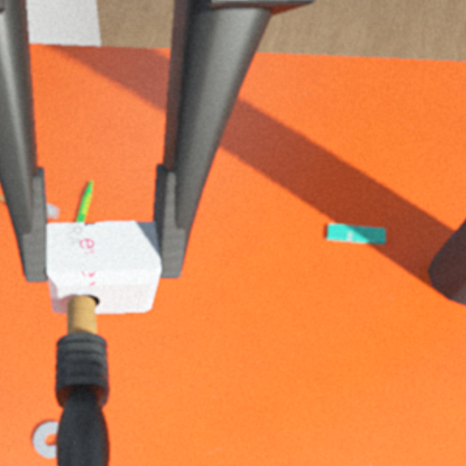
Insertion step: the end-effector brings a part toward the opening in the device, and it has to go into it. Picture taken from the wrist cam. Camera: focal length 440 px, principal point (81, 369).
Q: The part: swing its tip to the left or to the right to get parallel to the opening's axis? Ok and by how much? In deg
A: 1° left
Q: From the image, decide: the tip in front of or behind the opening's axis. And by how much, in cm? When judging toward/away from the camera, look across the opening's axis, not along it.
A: 0.32 cm in front
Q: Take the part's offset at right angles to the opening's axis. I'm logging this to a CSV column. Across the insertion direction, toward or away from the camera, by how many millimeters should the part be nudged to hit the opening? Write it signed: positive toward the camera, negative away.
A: -3.2
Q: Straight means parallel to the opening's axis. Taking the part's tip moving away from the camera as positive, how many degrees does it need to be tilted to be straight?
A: -12°
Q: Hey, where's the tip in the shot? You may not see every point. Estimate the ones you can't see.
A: (81, 305)
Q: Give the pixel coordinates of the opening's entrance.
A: (85, 302)
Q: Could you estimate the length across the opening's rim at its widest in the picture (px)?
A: 29
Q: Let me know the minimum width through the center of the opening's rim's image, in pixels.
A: 16
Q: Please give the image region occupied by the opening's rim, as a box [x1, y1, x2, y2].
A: [71, 294, 100, 309]
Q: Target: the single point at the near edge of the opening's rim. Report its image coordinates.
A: (85, 294)
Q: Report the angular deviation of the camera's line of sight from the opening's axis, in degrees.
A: 58
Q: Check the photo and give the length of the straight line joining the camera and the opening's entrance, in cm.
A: 10.8 cm
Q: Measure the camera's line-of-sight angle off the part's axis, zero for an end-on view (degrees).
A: 46
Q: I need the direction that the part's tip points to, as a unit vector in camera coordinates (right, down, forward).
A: [-0.01, -0.81, 0.59]
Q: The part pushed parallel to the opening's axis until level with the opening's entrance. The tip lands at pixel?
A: (80, 295)
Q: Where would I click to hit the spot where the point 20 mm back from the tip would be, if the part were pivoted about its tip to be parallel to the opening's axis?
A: (84, 385)
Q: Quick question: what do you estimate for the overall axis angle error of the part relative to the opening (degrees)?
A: 12
